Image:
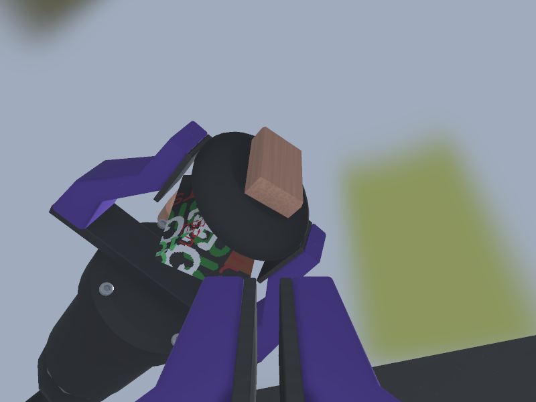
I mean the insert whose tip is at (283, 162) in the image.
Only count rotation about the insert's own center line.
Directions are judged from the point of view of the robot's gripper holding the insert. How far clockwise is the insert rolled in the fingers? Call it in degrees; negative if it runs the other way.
16
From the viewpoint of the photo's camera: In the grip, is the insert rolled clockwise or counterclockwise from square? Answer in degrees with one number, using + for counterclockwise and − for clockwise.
16
